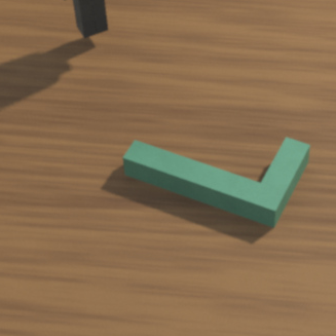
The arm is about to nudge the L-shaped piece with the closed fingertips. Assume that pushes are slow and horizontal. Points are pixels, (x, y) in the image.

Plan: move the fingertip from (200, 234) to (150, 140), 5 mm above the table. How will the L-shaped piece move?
It slides, and turns clockwise by about 25° (seen from above).

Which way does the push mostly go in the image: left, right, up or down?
up
